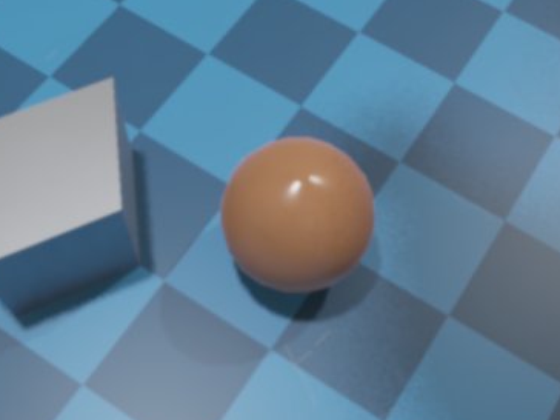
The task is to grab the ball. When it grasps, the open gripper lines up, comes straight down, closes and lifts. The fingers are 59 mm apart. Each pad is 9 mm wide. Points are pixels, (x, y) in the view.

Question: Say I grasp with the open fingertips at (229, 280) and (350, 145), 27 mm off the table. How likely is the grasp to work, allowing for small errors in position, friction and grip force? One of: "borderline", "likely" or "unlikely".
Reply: likely
